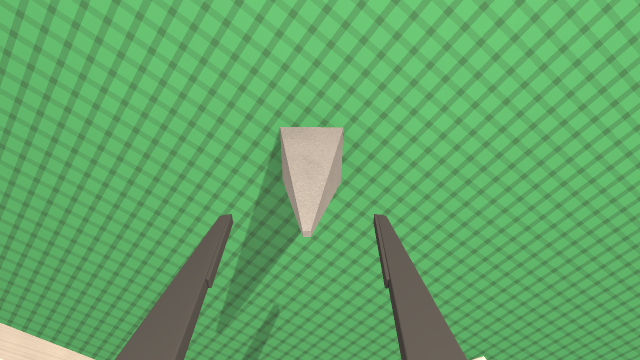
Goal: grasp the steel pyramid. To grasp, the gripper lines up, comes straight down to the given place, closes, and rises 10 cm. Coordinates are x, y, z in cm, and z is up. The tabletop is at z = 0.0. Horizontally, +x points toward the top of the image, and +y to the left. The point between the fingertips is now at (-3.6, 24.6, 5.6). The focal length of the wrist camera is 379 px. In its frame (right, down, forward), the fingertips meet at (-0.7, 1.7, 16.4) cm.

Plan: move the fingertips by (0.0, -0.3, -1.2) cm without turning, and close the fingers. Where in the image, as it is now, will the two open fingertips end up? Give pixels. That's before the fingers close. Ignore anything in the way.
(245, 203) and (377, 203)

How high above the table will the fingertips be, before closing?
4.5 cm

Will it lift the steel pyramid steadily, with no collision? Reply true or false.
true

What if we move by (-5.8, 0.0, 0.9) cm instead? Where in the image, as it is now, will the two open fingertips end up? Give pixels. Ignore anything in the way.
(243, 323) and (366, 324)

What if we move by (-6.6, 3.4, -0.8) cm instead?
(187, 305) and (299, 305)

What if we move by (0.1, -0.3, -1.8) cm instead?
(247, 192) and (376, 192)

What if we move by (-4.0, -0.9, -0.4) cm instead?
(263, 278) and (385, 278)

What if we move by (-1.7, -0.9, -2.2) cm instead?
(263, 219) and (384, 219)

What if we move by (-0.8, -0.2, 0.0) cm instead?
(240, 232) and (377, 232)

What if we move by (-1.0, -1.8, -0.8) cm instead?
(277, 224) and (409, 224)
